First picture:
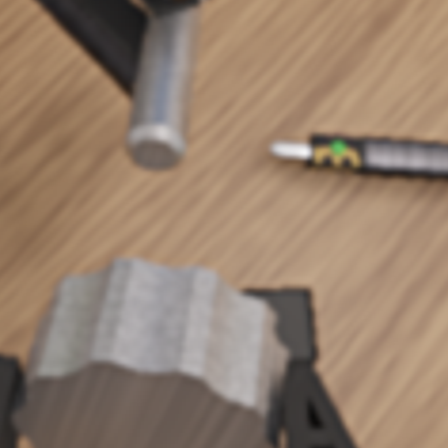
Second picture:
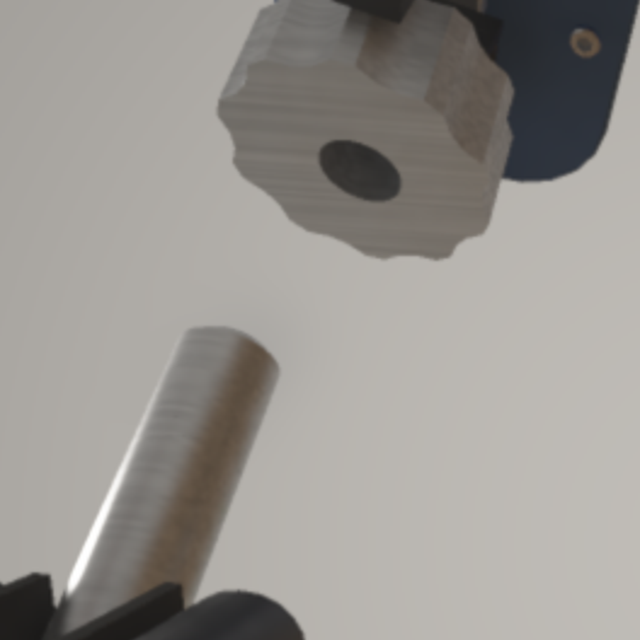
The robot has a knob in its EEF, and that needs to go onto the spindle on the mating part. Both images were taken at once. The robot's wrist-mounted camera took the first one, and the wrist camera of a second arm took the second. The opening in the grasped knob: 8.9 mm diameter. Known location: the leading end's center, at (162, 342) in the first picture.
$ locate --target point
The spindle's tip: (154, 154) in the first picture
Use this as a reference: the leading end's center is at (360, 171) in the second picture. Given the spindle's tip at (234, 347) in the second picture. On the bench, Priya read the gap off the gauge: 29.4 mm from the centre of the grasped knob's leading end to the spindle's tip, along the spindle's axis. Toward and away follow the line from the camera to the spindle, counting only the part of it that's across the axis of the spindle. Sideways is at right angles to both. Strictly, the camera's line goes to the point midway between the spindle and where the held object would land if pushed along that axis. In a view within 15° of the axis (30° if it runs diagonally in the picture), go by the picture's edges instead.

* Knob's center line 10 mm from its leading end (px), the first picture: (149, 410)
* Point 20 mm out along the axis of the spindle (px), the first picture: (138, 261)
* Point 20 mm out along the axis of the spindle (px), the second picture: (297, 197)
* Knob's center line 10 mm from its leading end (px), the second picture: (382, 109)
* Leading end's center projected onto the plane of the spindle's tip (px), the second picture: (282, 379)
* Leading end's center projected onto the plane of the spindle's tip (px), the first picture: (181, 176)

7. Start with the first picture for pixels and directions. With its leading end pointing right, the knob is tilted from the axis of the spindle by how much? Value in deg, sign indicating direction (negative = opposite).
3

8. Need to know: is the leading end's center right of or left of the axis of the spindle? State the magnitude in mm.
Right, 4.0 mm

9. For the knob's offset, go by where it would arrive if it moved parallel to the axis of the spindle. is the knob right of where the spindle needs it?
yes

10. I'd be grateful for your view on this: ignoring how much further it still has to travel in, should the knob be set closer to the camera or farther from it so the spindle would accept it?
closer

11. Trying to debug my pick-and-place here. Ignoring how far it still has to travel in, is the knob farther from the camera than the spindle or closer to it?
Farther

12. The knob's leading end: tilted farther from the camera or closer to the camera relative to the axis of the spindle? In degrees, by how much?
0°

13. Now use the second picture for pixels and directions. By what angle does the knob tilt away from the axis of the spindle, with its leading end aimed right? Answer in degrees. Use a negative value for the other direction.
1
